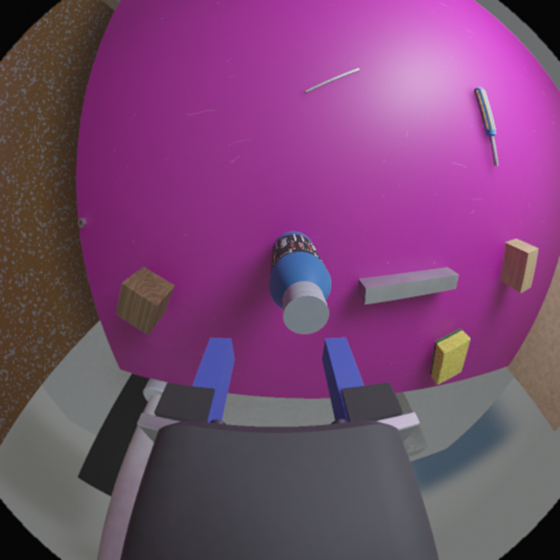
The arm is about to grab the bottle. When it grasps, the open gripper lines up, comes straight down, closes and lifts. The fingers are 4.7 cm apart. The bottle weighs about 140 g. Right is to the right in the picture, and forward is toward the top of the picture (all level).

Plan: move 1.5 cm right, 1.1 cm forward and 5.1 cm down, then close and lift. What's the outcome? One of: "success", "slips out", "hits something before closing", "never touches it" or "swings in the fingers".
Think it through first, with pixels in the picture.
Open fingertips: (266, 287) and (333, 286)
Their height above the table: 10.7 cm
Way in: clear.
The fingers overlap it by 2.5 cm from their tips.
Width at the pads: 3.0 cm
Once gripped, the pads press on it about 30° from head-on.
Weight: about 140 g
Center of mass: (296, 269), 0.8 cm horizontally from the middle of where it's gripped
The pads can hold that.
Answer: success

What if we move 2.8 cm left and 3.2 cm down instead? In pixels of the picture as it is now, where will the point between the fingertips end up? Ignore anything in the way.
(234, 315)

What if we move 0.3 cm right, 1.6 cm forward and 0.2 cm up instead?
(285, 327)
